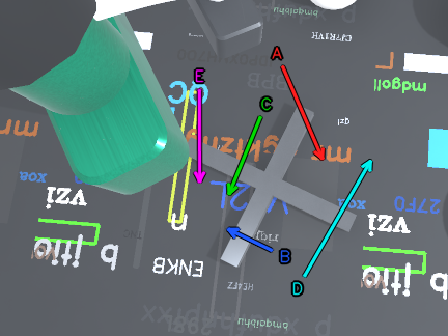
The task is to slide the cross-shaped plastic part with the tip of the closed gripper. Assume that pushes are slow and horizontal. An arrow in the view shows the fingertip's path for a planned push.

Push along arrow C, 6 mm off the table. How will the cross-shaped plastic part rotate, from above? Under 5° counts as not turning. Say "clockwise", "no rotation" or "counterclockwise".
counterclockwise
